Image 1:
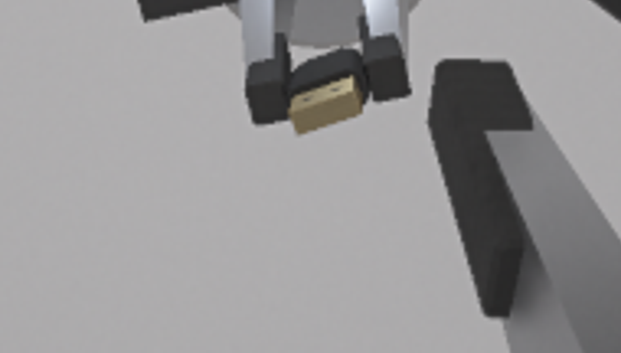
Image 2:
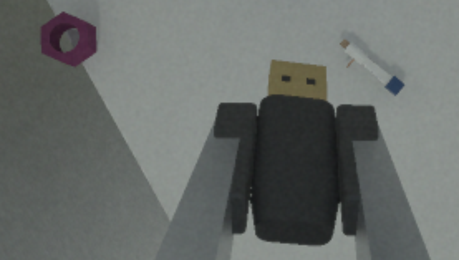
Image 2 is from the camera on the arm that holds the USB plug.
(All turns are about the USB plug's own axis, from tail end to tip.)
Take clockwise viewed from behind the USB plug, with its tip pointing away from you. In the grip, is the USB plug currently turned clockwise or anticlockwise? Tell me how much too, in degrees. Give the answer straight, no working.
Clockwise, 7.8°
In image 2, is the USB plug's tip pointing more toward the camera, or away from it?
Away
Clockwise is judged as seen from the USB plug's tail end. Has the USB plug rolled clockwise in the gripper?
Yes
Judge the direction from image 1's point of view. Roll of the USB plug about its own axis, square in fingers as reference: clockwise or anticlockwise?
Anticlockwise
